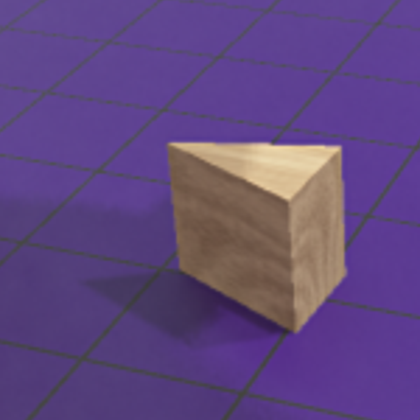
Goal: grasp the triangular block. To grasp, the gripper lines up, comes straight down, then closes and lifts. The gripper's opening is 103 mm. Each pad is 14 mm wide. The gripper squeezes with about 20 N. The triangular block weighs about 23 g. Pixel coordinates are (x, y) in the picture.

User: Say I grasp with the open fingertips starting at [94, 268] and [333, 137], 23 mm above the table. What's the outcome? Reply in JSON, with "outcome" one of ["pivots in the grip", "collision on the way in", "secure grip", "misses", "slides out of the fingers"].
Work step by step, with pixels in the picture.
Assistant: Way in: clear.
The fingers overlap it by 22 mm from their tips.
Width at the pads: 9 mm
Once gripped, the pads press on it about 20° from head-on.
Weight: about 23 g
Center of mass: [268, 228], 25 mm horizontally from the middle of where it's gripped
The pads can hold that.
Answer: {"outcome": "secure grip"}
